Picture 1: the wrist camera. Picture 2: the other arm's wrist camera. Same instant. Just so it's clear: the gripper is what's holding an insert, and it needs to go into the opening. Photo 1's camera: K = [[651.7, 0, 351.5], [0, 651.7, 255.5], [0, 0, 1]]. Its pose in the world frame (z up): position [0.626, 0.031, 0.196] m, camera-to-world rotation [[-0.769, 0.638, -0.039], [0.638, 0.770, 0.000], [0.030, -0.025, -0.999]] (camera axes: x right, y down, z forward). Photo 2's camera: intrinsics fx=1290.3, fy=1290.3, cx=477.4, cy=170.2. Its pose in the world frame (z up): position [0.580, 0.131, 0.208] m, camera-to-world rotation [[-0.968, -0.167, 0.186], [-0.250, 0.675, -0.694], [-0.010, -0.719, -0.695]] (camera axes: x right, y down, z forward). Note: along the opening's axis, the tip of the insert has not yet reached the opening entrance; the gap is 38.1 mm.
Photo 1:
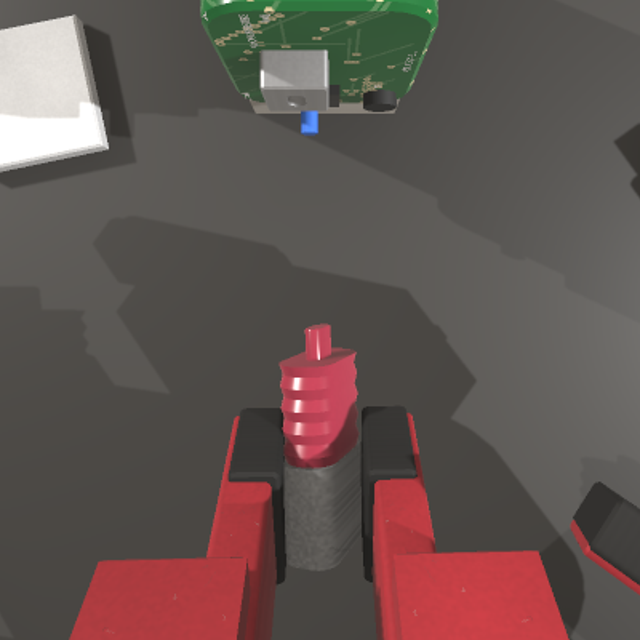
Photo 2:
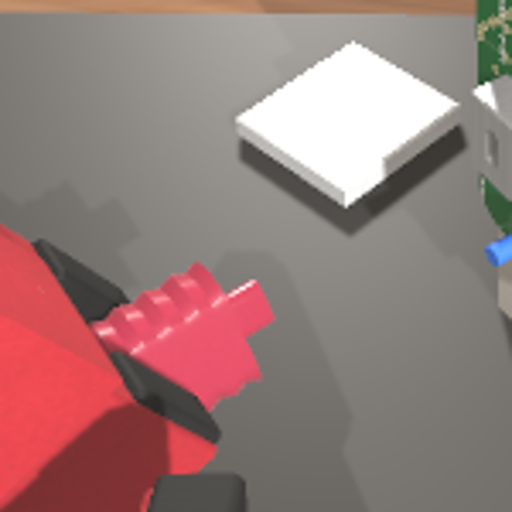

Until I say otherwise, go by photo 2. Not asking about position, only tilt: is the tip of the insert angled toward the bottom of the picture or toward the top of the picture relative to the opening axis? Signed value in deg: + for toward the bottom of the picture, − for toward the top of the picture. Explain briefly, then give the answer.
Tip at (263, 299)
10 mm back along its center line: (193, 341)
If it were straight, that would be at (191, 337)
The difference has a component of 4.8 px toward the bottom of the picture
At about 8.21 px/mm, that's 4.8 / 8.21 = 0.6 mm
Its rear end leans asin(0.6 / 10) = 3° that way, so its tip points toward the top of the picture
So: -3

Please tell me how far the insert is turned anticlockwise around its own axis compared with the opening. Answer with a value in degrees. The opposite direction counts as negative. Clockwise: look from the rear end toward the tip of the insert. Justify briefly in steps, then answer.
Across its tip, its midline runs from (254, 279) to (272, 319)
Matched to the opening, that would run from (259, 283) to (267, 315)
So it's rolled about 23° anticlockwise
So: 23

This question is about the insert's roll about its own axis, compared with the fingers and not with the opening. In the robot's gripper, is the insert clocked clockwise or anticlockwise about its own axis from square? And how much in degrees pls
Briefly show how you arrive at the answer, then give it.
Across its tip, its midline runs from (254, 279) to (272, 319)
Square in the fingers, that would run from (259, 283) to (267, 315)
So it's rolled about 23° anticlockwise
So: Anticlockwise, 23 degrees
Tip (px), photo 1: (317, 326)
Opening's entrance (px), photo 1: (296, 101)
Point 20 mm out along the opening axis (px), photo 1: (297, 219)
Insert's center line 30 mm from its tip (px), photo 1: (324, 500)
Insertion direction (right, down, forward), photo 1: [-0.01, -1.00, 0.02]
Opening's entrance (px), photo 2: (492, 149)
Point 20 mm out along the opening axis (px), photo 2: (370, 212)
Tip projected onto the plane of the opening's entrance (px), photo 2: (506, 172)
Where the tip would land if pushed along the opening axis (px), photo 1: (315, 104)

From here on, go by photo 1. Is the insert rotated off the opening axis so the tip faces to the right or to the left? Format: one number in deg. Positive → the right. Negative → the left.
-2
